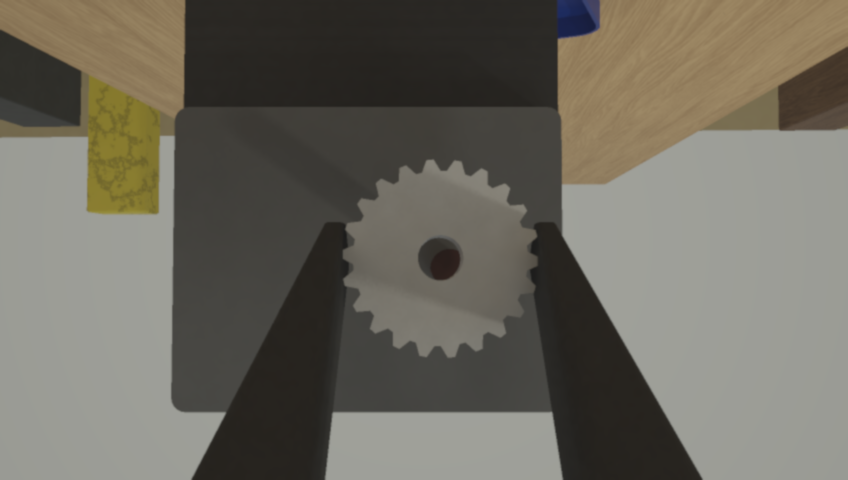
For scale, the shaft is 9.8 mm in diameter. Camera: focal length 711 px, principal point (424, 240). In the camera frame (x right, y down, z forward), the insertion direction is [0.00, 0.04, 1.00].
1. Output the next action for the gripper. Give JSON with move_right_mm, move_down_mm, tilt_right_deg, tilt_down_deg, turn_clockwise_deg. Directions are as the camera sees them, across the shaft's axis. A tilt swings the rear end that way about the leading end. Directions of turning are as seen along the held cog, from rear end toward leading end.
{"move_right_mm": 3.1, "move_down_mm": 2.1, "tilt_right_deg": -1, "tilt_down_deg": 1, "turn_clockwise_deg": 0}
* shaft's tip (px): (450, 267)
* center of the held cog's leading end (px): (438, 259)
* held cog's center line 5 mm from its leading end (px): (439, 258)
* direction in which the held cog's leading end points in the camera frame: [-0.02, 0.06, 1.00]
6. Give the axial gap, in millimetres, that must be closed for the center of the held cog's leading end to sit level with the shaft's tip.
Hard to tell from nearly end-on: roughly 8 to 27 mm. A look from the side would settle it.
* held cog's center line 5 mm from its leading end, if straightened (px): (439, 258)
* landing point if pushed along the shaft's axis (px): (437, 259)
